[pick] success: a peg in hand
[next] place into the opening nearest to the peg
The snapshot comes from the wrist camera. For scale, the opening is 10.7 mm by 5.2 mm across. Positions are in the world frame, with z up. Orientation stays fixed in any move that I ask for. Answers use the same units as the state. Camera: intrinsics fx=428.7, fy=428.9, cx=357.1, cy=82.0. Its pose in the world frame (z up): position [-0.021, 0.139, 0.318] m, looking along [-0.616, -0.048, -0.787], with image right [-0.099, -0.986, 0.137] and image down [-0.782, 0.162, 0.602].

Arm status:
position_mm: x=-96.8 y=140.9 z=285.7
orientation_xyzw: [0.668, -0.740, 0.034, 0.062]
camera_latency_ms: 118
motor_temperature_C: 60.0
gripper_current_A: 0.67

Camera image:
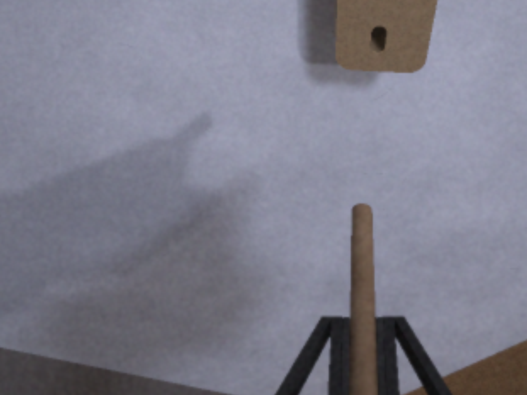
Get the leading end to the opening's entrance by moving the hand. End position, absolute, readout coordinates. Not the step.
x=-99.6 y=124.8 z=213.8
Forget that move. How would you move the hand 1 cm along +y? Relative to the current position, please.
x=0.0 y=10.0 z=0.0
